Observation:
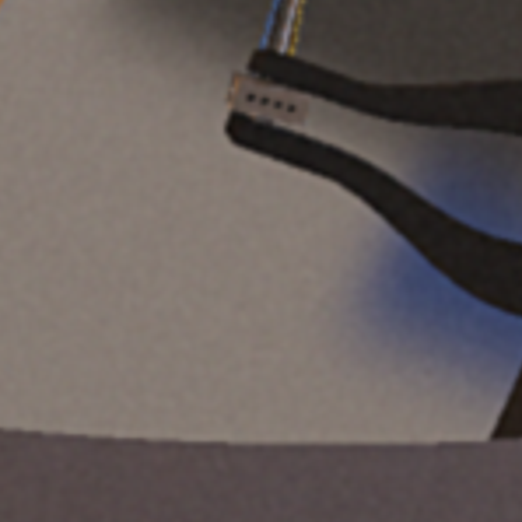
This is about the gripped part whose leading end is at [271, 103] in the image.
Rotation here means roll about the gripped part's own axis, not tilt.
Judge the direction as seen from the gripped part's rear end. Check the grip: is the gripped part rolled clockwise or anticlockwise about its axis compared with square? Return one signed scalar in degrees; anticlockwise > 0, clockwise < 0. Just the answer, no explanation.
-6
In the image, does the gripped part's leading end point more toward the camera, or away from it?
Toward
